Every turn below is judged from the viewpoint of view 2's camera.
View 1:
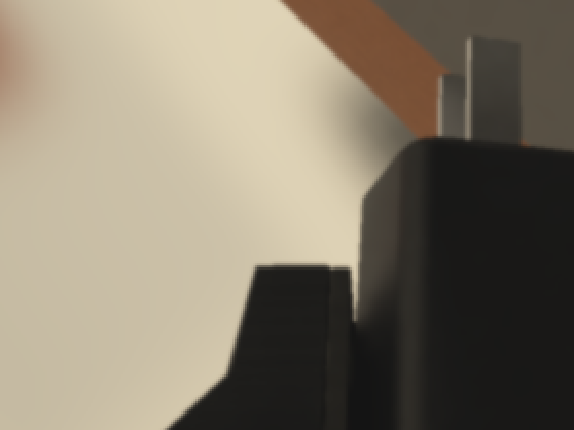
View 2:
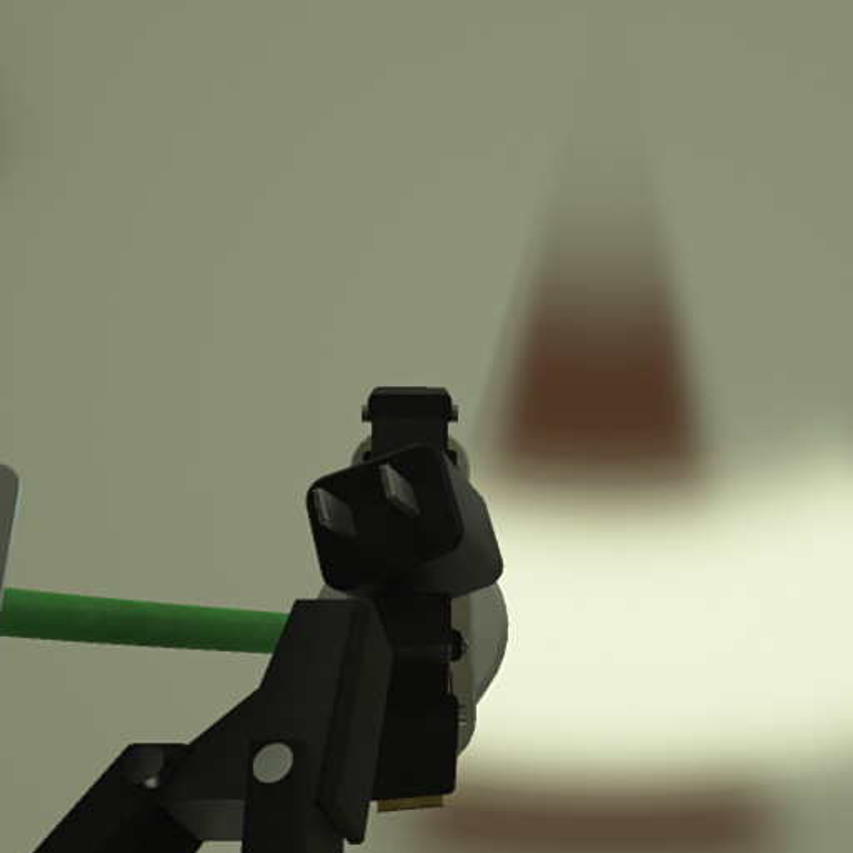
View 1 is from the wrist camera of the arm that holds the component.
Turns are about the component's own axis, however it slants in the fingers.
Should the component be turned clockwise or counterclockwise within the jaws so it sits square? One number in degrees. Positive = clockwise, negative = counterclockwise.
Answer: 13.8

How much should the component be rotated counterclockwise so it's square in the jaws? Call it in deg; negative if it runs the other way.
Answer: -13.8
